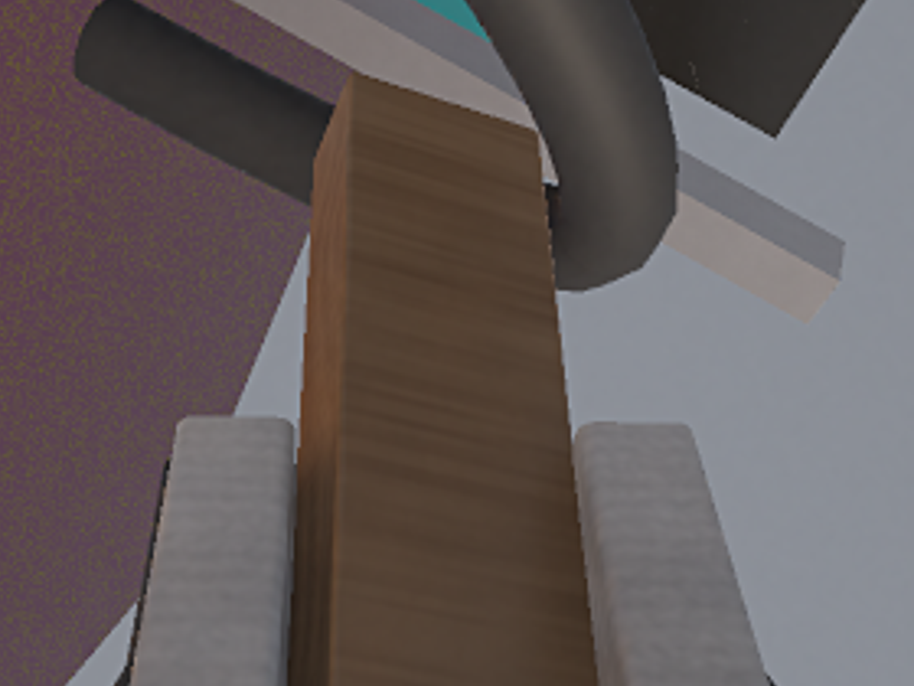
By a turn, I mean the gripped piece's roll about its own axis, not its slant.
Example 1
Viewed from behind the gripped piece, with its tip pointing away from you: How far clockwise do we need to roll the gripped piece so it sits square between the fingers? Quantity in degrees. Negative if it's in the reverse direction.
-19.0
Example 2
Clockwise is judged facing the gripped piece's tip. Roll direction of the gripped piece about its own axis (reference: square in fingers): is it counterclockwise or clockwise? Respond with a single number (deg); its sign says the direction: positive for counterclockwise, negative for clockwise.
19.0
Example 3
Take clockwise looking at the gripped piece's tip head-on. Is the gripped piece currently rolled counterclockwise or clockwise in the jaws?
Counterclockwise
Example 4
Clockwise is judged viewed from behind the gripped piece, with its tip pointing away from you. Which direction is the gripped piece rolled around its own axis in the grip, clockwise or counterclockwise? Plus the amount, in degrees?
19.0 degrees clockwise
